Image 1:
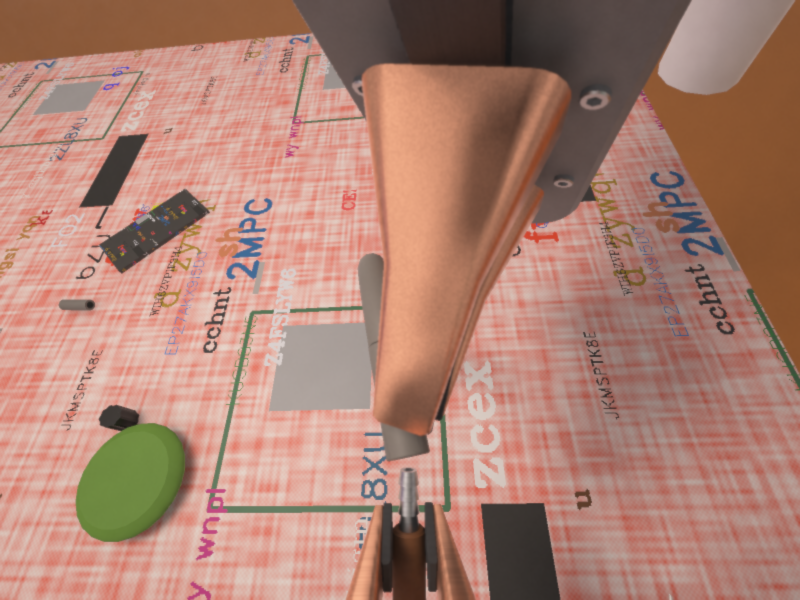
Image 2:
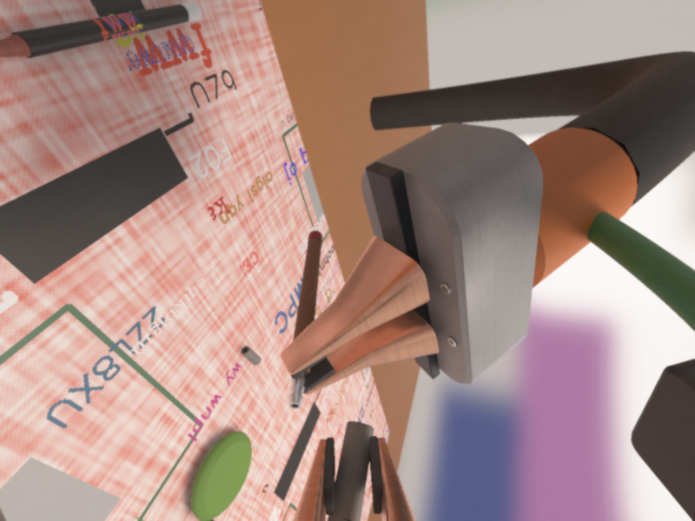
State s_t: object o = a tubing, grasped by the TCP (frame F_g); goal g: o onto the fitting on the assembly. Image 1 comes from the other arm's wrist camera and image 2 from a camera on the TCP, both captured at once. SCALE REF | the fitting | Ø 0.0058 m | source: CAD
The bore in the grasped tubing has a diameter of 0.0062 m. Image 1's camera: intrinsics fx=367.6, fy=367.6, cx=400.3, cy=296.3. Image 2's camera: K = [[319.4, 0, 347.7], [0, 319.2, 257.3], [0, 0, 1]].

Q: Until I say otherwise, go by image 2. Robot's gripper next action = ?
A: Tilt the tubing's rear end 12° to the right and 16° toward the viewer, pivoting on its leading end. Move the tubing 24 mm to the left and 8 mm away from the viewer. Then guide it straight on.
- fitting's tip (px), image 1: (408,469)
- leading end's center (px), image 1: (408,457)
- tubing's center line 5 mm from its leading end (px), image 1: (403,432)
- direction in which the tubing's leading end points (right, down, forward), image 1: [0.19, 0.89, -0.41]
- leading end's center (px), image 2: (360,425)
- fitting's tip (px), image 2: (294,405)
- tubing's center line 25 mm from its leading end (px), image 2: (344,518)
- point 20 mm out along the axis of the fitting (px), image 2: (287,465)
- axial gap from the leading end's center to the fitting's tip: 11 mm
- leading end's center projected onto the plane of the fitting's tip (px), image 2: (359,395)
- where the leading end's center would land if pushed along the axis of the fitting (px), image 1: (408,510)
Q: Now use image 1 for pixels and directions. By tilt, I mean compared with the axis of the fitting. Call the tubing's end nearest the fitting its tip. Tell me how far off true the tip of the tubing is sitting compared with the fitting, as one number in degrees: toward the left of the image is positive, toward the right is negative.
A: -11°
